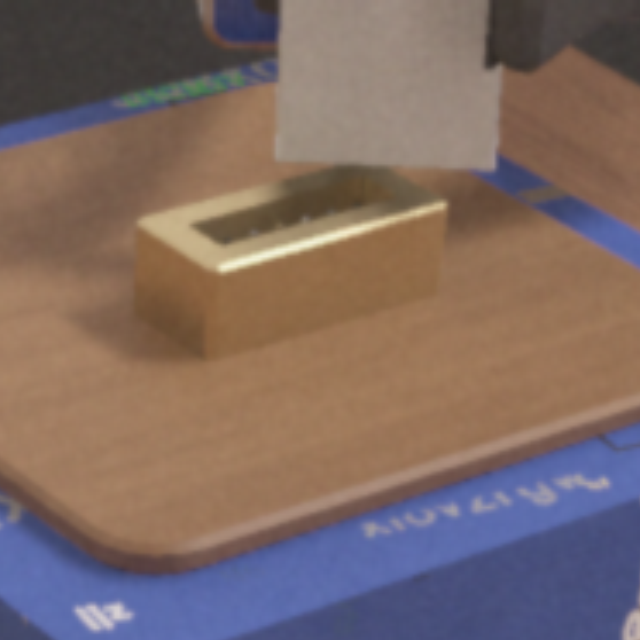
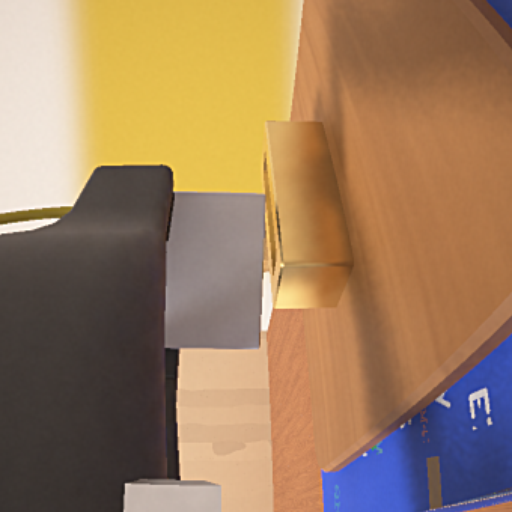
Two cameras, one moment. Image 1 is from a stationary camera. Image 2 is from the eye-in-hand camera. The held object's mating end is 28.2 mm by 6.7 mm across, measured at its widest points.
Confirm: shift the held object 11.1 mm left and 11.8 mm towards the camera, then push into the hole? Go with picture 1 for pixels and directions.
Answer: Not yet. Tilt the held object's rear end 2 deg right and 2 deg towards the camera, pivoting on its leading end. Twist it 41 deg counterclockwise, as seen from its rear end. Then make that move, and push it straight in.
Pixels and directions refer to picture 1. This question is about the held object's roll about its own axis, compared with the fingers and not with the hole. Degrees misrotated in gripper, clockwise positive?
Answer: -24°
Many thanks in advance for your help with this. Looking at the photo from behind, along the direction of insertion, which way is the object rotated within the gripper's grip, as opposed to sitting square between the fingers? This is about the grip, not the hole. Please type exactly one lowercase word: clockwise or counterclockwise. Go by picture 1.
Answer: counterclockwise
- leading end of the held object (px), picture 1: [385, 157]
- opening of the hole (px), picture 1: [294, 210]
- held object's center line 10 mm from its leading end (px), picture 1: [389, 83]
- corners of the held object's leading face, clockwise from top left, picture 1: [277, 143], [495, 152], [494, 172], [274, 162]
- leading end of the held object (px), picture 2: [261, 270]
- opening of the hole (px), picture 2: [269, 209]
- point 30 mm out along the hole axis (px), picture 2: [124, 211]
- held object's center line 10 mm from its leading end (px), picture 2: [206, 269]
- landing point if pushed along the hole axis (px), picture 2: [276, 270]
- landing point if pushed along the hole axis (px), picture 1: [383, 178]
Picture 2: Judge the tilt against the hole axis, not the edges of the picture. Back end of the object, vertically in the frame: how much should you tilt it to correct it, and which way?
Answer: 2°, down
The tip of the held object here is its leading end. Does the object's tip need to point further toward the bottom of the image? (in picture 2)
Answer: No
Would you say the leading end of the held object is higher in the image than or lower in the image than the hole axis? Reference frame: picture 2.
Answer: lower
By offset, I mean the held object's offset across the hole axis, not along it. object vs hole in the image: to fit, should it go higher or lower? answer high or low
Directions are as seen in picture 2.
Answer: high
